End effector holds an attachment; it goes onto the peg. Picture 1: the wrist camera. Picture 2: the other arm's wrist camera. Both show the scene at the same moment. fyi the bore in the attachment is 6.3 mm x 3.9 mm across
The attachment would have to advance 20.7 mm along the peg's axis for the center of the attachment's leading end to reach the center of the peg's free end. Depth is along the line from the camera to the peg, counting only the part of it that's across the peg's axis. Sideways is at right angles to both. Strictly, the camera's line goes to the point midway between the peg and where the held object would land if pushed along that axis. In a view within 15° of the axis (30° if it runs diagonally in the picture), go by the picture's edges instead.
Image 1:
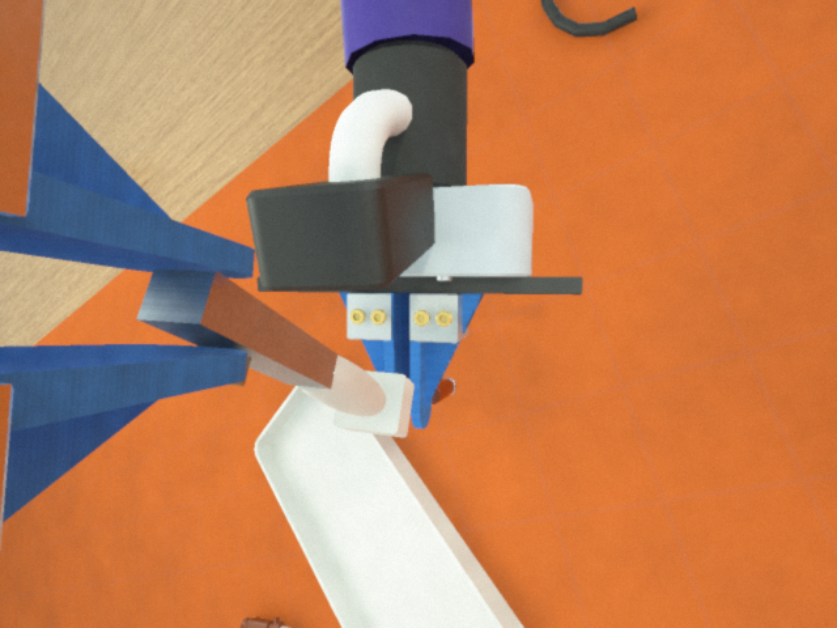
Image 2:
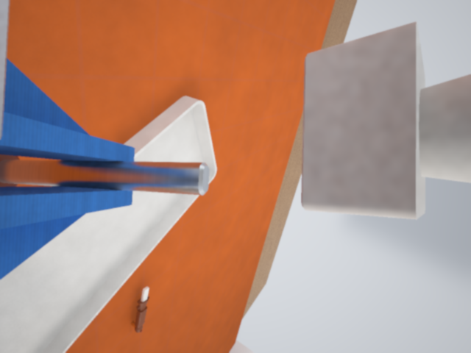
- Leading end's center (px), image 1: (380, 406)
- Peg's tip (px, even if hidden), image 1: (385, 416)
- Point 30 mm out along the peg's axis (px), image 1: (348, 435)
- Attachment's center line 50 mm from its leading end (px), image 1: (301, 363)
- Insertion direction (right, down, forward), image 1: [0.27, 0.04, 0.96]
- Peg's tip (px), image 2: (206, 178)
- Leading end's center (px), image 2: (325, 141)
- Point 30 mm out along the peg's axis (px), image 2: (394, 185)
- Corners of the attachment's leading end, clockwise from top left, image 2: (303, 50), (343, 93), (341, 207), (299, 210)
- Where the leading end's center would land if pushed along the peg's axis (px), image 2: (188, 143)
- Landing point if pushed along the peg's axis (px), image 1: (402, 397)
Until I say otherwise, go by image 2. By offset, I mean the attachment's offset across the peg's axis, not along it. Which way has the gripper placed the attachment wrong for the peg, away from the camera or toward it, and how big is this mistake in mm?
Toward the camera, 6 mm.
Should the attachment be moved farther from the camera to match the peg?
Yes
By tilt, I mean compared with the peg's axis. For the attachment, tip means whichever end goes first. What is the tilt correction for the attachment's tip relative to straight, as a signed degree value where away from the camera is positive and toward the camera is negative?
-17°
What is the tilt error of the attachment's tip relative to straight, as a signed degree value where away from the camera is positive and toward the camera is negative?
+17°
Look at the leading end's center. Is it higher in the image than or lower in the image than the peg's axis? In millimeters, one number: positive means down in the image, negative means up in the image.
-6
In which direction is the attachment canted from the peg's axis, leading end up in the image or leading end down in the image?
Down
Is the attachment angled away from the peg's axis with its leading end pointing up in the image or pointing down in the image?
Down
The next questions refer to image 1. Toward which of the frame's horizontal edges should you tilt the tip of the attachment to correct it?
Toward the top edge
